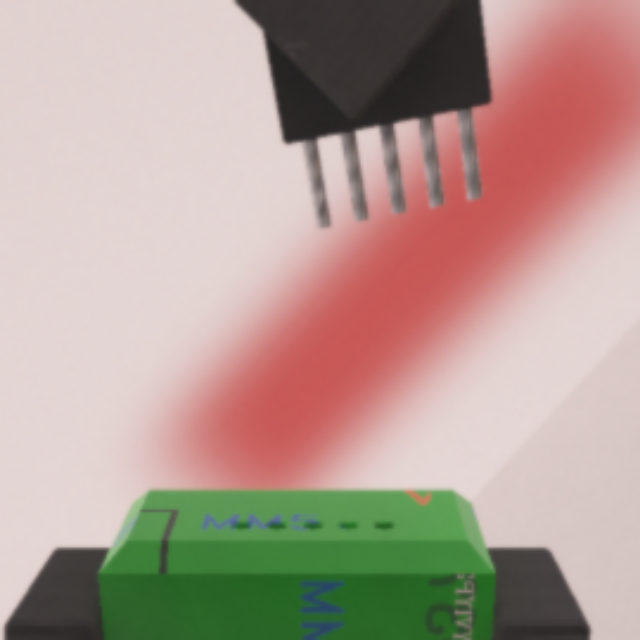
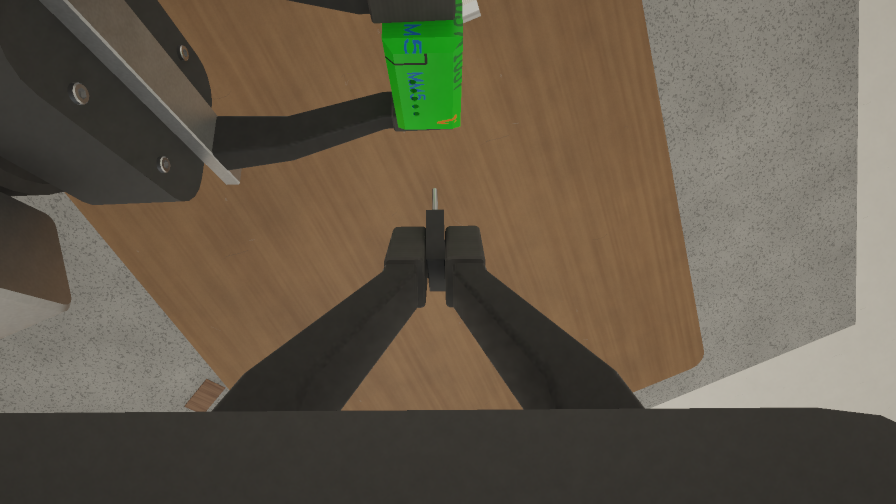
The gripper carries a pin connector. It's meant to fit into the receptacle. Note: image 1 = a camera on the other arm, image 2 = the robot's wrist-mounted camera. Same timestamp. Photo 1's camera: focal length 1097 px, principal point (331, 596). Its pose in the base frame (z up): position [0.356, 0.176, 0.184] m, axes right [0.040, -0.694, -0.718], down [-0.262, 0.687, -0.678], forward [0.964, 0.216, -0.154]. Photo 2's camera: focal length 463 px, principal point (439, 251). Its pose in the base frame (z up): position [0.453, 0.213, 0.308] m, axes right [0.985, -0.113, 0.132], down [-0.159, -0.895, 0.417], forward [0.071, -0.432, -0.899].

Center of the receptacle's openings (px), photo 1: (312, 525)
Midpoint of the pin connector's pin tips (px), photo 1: (399, 213)
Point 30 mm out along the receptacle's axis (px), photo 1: (310, 201)
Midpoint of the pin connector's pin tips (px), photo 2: (435, 204)
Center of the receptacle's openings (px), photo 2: (414, 99)
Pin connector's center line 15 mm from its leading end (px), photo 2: (436, 252)
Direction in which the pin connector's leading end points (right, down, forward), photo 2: [-0.02, -0.88, 0.48]
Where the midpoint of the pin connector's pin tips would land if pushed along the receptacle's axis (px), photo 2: (435, 116)
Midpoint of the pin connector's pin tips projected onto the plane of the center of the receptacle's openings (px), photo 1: (392, 505)
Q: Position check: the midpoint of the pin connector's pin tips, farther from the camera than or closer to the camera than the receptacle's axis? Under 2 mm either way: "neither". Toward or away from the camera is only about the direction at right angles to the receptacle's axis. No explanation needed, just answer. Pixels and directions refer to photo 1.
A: Farther
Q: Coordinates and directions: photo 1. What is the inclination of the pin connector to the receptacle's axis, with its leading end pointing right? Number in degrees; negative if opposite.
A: +10
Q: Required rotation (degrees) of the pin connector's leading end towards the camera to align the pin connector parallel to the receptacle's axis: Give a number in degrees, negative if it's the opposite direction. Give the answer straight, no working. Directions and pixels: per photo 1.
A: -1
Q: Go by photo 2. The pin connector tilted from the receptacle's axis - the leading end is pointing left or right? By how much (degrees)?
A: 0 deg
